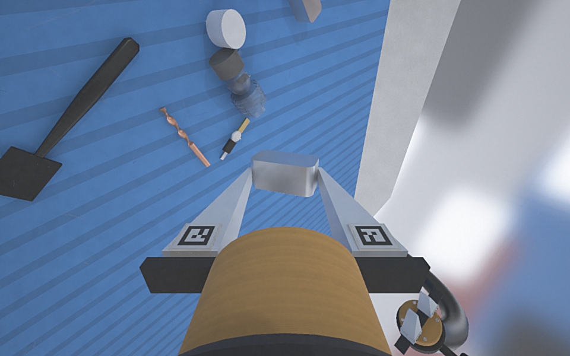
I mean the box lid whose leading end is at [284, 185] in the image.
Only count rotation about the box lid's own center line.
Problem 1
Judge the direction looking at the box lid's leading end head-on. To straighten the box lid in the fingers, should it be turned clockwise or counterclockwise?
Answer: Clockwise
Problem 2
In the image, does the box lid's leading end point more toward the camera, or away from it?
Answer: Away
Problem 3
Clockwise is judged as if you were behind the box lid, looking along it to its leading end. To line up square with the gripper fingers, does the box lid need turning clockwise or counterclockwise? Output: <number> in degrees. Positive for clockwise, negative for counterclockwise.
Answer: -18.8
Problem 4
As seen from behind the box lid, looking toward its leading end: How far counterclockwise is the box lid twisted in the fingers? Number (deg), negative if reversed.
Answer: -18.8
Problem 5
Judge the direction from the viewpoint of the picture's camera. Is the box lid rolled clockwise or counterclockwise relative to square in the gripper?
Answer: Clockwise
